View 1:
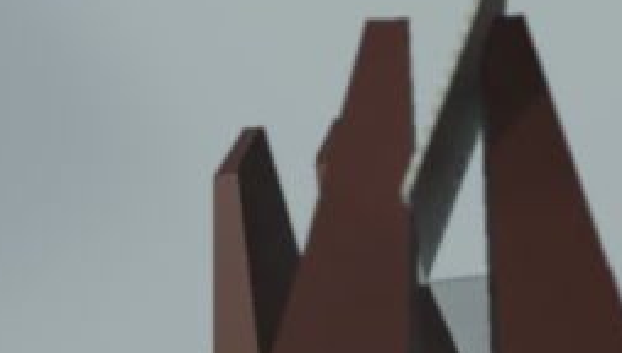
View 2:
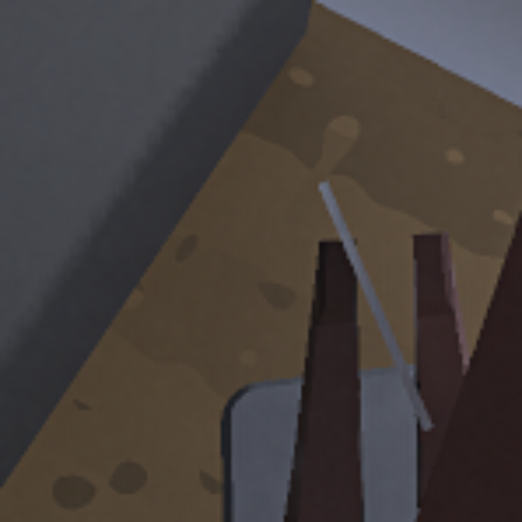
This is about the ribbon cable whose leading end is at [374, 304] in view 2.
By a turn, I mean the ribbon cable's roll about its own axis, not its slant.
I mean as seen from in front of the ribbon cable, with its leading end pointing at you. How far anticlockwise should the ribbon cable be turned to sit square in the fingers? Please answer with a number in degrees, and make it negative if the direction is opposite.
-22
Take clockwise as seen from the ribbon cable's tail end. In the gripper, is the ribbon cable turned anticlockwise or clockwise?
Clockwise
